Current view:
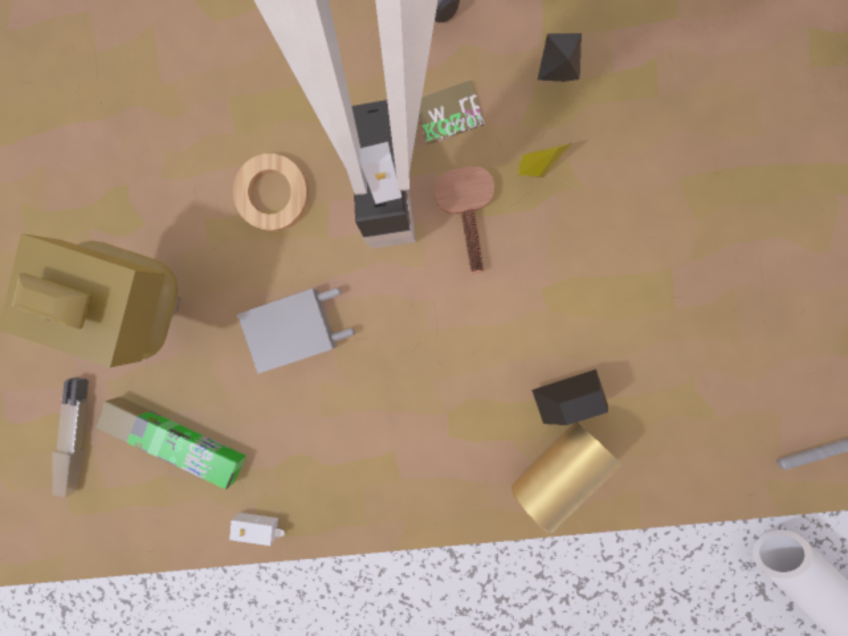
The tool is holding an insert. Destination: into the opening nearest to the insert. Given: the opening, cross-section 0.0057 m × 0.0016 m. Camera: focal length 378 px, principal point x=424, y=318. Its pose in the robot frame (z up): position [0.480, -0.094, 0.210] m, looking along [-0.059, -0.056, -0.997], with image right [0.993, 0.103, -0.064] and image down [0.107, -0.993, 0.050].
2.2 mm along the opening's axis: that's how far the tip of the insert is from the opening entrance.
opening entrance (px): x=380, y=205
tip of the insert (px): x=389, y=201
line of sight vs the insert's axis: 37°
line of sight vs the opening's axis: 37°
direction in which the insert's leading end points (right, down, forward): [0.11, 0.31, 0.95]
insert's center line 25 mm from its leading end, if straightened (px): x=377, y=162
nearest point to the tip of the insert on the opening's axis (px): x=379, y=202

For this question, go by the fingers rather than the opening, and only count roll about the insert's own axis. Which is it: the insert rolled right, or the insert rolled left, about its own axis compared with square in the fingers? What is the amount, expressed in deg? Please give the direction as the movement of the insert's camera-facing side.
Hard to tell from this view: probably between 21° left and 13° right. A closer look or another angle would help.

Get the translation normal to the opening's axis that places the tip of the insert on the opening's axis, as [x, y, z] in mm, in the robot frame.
[-4.8, -0.9, -0.1]

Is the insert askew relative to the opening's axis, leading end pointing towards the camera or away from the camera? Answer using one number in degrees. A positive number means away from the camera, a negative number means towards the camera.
0

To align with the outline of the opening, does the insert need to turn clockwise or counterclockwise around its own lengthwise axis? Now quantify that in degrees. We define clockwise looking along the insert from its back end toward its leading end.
Unclear from this view: probably between 11° clockwise and 23° counterclockwise. A closer look or another angle would help.

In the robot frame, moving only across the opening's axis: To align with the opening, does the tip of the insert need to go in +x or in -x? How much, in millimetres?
-x, 4.8 mm

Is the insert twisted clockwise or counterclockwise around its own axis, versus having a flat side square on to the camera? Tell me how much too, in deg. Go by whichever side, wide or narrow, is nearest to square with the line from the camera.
Can't tell exactly from this view: probably between 33° clockwise and 1° counterclockwise. A closer look or another angle would help.

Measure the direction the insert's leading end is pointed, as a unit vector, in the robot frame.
[0.08, -0.35, -0.93]

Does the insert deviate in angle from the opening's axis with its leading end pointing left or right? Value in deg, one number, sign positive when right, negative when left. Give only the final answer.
0
